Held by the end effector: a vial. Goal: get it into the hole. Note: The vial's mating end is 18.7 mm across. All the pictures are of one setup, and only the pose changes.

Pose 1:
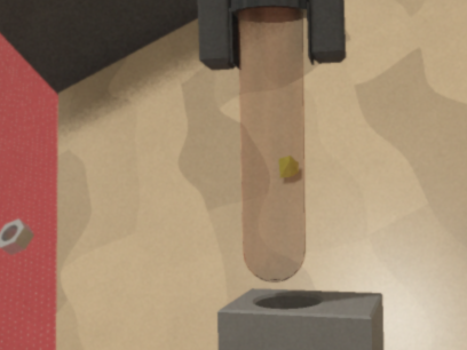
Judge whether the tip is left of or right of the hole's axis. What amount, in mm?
3.8 mm left
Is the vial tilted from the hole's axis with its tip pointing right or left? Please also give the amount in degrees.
1 degree left
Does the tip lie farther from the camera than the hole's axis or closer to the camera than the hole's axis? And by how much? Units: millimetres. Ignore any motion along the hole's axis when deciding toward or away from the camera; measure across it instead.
0.3 mm farther

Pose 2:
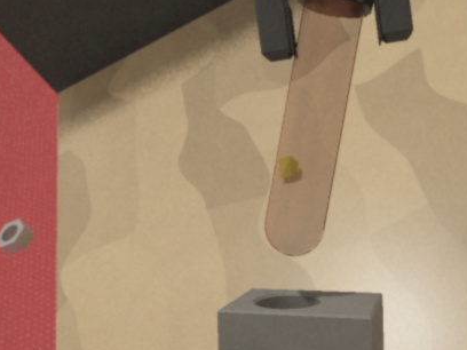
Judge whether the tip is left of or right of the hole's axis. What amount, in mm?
0.7 mm right
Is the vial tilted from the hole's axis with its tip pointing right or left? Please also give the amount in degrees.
12 degrees left
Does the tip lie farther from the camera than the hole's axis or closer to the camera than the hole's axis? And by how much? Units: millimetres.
7.0 mm farther

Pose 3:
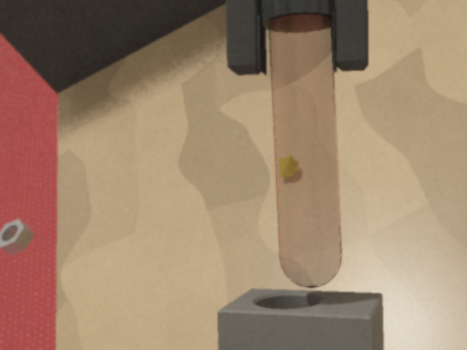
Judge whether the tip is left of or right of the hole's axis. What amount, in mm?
7.2 mm right
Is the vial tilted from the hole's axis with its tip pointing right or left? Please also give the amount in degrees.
1 degree right
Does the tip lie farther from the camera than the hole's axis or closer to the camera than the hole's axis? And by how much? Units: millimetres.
0.6 mm closer

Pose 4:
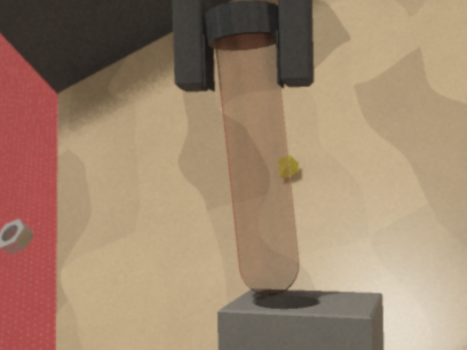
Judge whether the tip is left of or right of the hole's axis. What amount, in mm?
4.7 mm left
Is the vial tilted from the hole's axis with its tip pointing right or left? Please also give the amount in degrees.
5 degrees right
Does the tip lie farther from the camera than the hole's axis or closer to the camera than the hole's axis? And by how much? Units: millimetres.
5.5 mm farther

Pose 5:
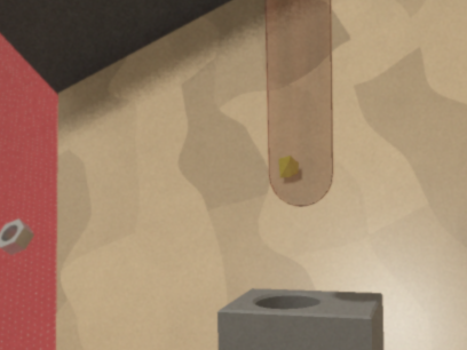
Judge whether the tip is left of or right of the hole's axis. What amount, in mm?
4.6 mm right
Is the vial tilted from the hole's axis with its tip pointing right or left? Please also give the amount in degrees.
0 degrees
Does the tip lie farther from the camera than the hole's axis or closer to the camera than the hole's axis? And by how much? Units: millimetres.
4.6 mm closer

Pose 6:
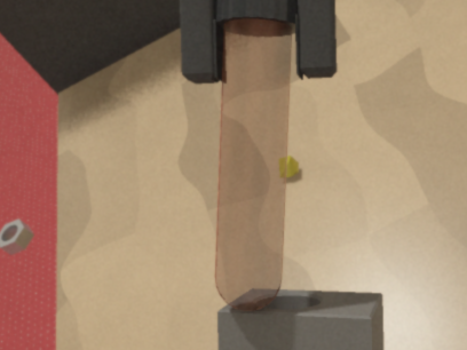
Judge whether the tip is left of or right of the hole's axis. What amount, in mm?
11.7 mm left
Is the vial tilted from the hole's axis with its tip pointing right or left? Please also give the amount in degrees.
4 degrees left
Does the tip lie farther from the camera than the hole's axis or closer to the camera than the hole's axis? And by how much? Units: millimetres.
10.5 mm closer
